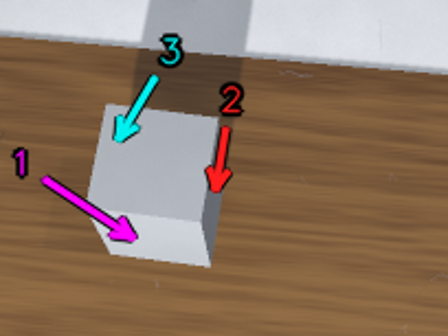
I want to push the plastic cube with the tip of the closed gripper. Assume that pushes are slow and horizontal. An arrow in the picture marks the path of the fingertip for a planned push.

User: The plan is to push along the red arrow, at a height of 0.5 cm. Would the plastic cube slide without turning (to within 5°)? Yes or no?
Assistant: No
